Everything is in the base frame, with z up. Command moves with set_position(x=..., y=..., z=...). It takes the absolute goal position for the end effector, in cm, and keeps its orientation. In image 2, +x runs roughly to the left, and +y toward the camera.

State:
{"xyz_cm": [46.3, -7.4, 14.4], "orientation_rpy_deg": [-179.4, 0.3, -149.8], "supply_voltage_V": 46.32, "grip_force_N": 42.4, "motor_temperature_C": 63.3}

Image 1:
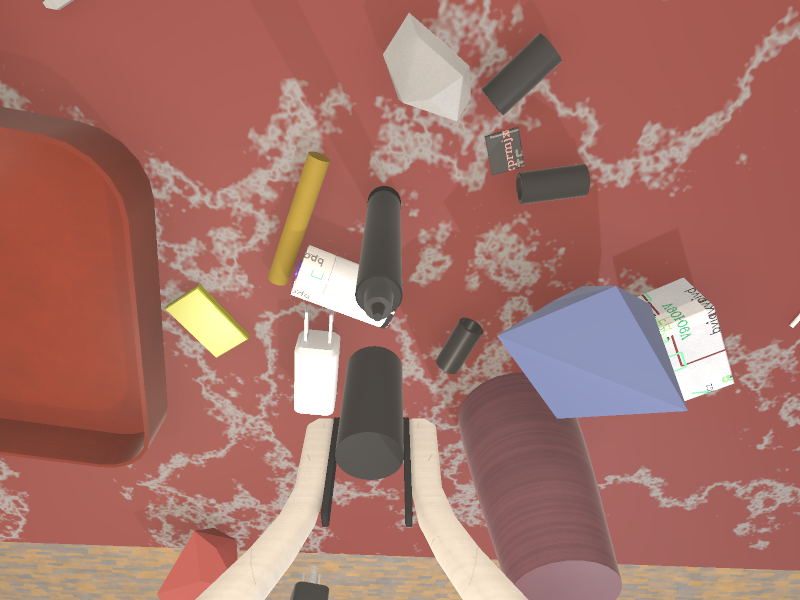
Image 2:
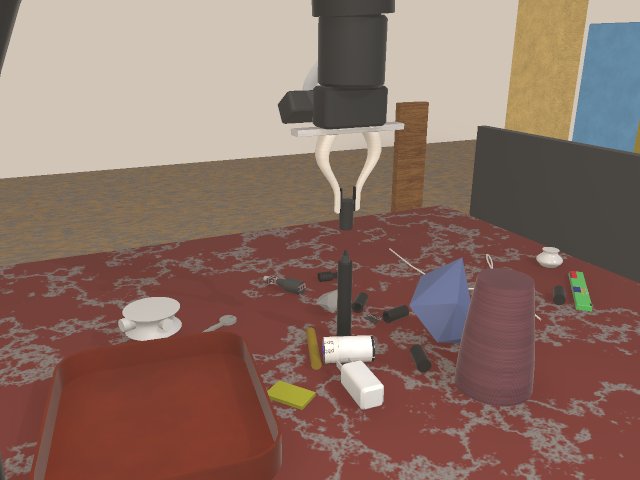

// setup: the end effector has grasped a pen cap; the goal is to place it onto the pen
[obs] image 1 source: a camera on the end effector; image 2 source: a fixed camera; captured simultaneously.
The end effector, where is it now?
[46.3, -7.4, 14.4]
